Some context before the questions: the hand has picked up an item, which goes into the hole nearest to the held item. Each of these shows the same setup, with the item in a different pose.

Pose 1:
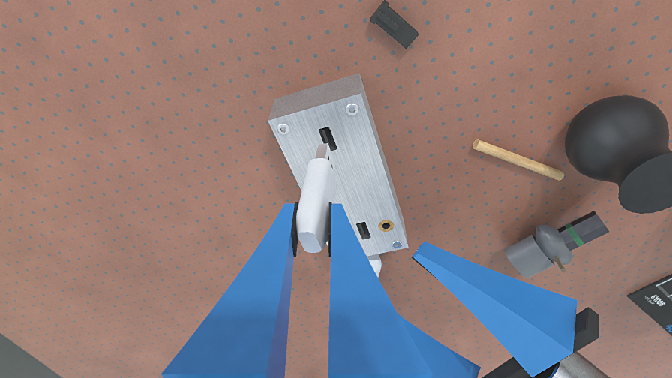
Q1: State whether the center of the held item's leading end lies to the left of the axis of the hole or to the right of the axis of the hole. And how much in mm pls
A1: left, 0.1 mm
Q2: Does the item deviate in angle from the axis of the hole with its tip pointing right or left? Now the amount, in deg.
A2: right, 4.7°

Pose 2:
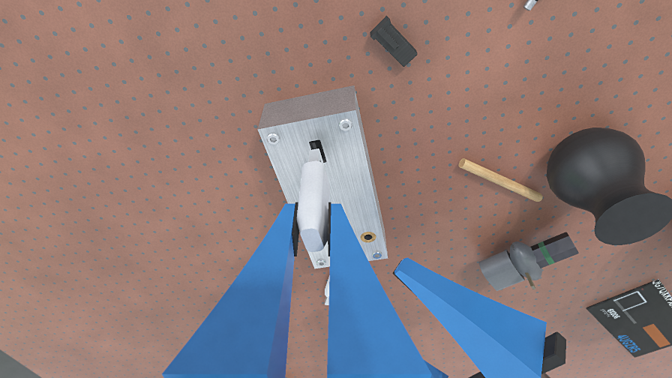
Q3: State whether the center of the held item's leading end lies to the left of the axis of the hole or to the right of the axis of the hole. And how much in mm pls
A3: 0.0 mm
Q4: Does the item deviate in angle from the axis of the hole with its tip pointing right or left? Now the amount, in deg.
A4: right, 0.1°

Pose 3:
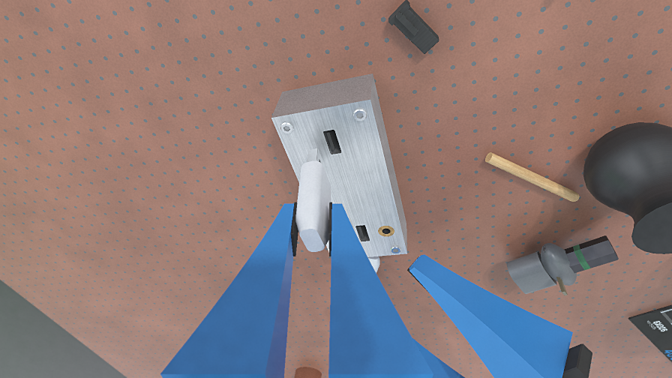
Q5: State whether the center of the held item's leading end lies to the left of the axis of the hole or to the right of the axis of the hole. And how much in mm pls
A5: left, 5.0 mm
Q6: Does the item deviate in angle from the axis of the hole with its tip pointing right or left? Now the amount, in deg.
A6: left, 5.6°

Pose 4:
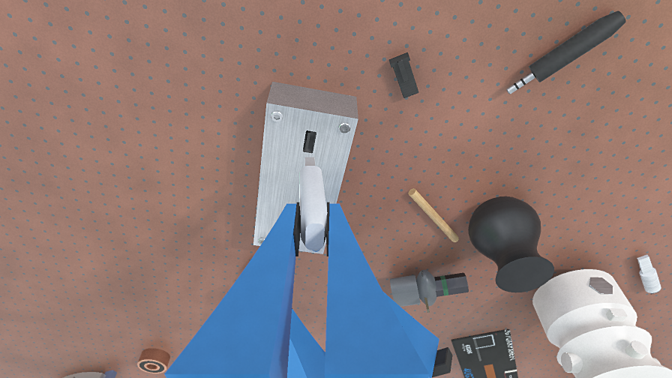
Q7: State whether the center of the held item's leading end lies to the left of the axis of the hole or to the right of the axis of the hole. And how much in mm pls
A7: right, 1.0 mm
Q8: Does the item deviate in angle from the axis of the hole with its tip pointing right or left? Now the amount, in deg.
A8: left, 4.7°

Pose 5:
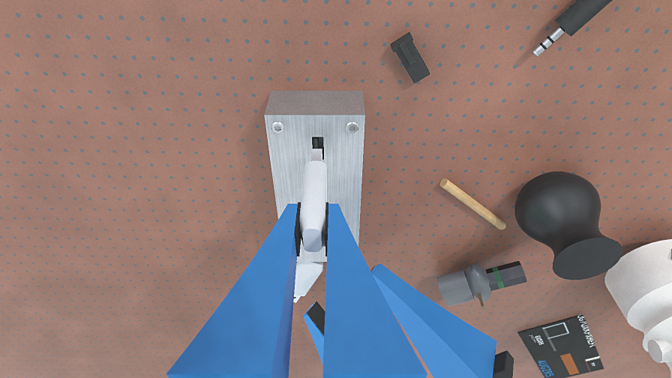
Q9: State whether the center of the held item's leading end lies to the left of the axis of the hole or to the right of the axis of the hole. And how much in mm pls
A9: 0.0 mm
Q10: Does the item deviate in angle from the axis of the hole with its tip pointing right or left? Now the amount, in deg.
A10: 0.0°

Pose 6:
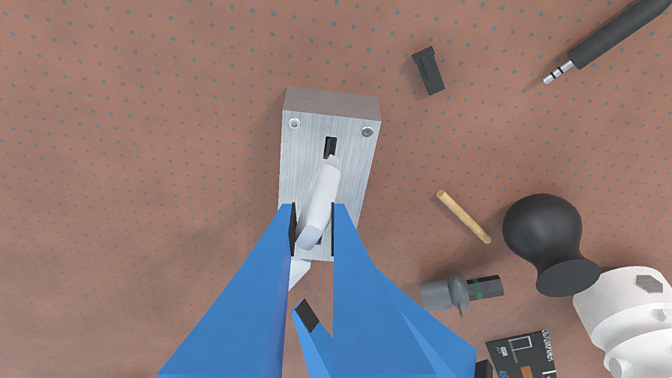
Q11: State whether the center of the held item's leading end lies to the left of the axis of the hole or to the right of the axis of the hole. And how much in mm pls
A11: left, 0.2 mm
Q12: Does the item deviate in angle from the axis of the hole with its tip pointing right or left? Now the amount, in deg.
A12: right, 7.7°

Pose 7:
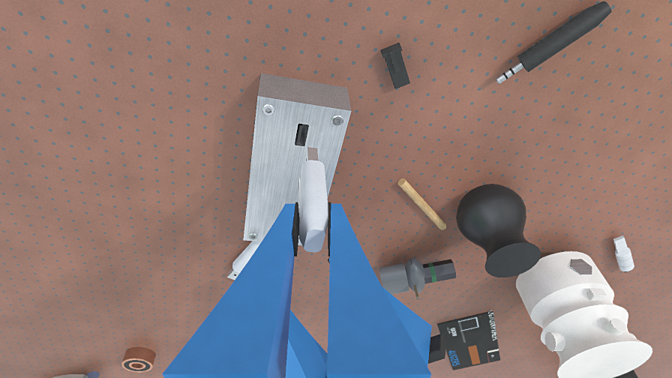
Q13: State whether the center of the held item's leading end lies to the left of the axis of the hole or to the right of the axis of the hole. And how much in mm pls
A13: right, 3.8 mm
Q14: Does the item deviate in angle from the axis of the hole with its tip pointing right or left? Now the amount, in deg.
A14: left, 0.7°

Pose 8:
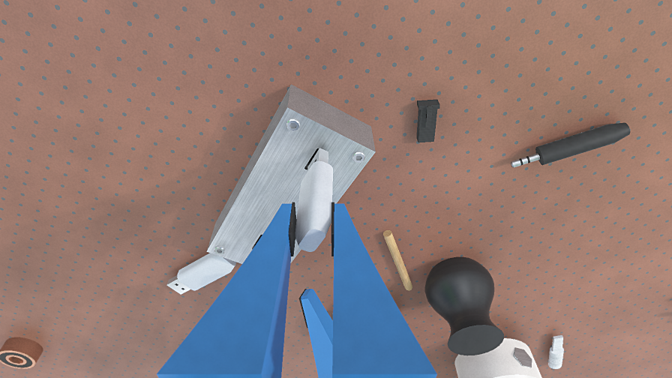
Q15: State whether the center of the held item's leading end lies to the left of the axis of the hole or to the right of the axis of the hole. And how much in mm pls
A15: right, 1.0 mm
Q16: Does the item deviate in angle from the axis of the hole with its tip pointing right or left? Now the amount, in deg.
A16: right, 1.6°
